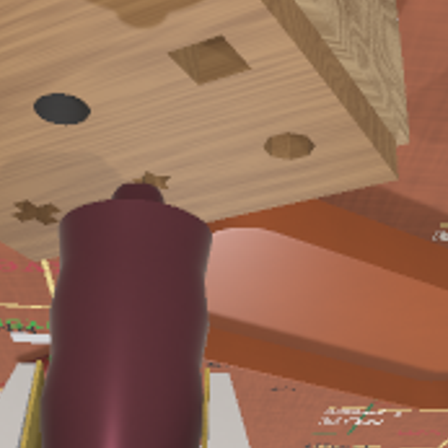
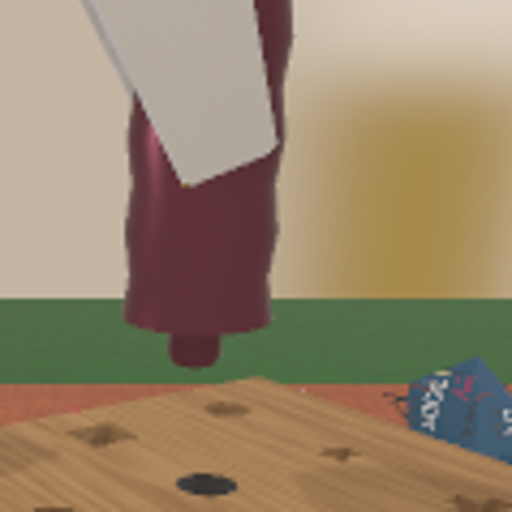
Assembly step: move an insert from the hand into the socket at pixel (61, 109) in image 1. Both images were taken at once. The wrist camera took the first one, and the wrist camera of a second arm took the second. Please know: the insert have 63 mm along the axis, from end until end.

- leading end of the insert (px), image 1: x=138, y=192
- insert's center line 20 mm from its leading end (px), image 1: x=128, y=326
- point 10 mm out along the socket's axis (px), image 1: x=54, y=166
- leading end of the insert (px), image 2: x=193, y=362
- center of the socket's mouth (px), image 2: x=206, y=484
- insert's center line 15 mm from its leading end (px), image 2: x=199, y=259
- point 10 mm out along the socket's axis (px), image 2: x=210, y=417
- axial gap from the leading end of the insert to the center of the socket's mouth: 14.3 mm
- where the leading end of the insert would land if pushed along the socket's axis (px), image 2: x=188, y=454
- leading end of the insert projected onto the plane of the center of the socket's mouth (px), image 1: x=145, y=108

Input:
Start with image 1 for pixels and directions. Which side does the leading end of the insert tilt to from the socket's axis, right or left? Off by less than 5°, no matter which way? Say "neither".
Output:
neither

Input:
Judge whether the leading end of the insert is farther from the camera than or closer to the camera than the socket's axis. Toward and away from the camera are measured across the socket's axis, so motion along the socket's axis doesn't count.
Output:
closer

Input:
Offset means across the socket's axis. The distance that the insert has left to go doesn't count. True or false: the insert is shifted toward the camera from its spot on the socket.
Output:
True

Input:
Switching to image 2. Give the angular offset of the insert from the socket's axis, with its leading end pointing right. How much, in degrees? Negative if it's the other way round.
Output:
0

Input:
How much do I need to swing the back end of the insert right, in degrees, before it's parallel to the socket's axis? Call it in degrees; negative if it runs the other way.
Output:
0
